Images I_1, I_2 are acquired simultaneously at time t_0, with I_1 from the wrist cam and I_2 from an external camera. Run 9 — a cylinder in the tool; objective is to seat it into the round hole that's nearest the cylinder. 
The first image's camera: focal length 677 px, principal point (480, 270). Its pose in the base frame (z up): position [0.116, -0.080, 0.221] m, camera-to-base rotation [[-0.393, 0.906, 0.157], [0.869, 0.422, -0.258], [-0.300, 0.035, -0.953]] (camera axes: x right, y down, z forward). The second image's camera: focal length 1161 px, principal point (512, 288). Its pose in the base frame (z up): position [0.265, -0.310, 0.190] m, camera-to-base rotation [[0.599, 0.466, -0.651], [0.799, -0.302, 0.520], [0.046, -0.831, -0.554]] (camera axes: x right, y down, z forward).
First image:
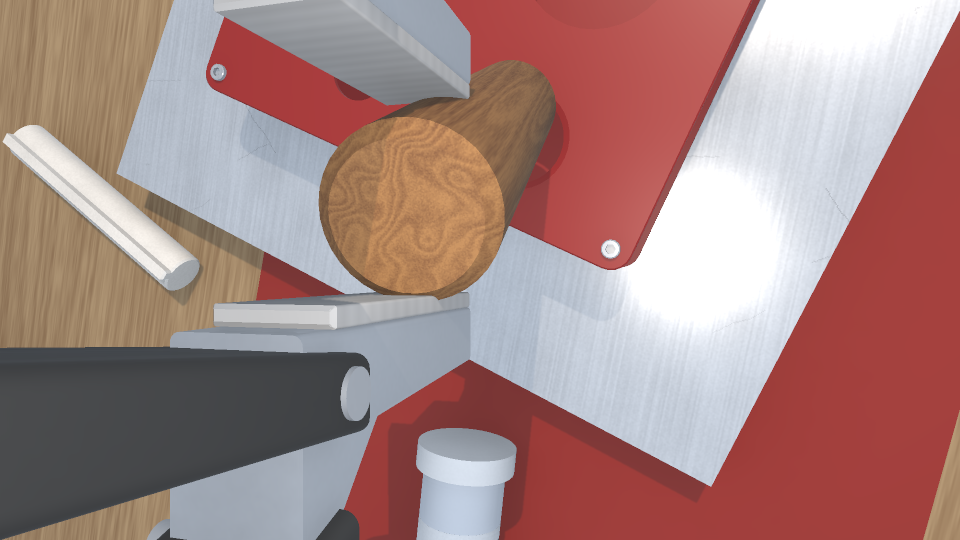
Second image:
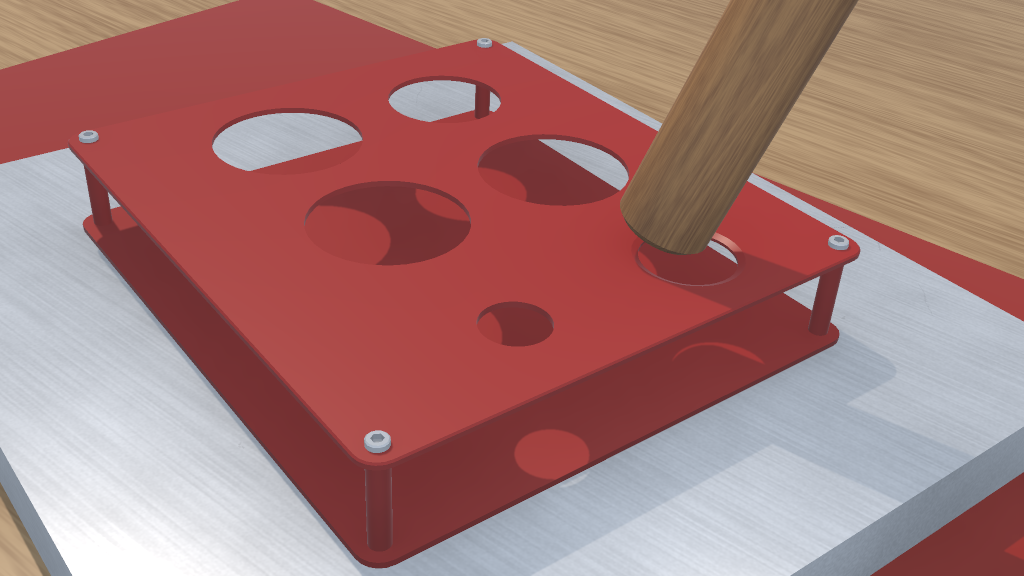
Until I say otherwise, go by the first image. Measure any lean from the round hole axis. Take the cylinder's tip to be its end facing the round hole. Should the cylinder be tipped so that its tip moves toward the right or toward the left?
Its tip should move toward the right.

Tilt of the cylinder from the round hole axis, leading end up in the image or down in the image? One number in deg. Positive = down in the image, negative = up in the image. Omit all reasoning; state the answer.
-18

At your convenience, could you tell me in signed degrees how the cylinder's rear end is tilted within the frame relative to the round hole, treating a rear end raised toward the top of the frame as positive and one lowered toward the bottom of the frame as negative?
-18°

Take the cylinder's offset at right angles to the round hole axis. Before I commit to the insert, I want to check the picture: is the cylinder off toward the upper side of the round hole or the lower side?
It's off toward the upper side in the picture.

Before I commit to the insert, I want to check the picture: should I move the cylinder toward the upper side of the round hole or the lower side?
Move it toward the lower side in the picture.
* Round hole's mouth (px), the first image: (518, 138)
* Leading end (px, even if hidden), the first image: (511, 105)
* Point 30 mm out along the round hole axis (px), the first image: (485, 117)
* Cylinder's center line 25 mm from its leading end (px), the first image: (498, 120)
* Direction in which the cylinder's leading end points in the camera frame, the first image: [0.16, -0.35, 0.92]
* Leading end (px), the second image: (660, 229)
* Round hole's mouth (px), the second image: (688, 254)
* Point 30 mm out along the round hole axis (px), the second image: (705, 140)
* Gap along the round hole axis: 4.9 mm
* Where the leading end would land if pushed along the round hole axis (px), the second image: (657, 246)
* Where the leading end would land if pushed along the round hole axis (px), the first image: (516, 109)

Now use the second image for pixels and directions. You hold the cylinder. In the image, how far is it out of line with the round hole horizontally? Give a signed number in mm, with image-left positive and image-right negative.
+7.4 mm

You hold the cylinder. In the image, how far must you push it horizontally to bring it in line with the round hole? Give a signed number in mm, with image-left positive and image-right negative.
-7.4 mm
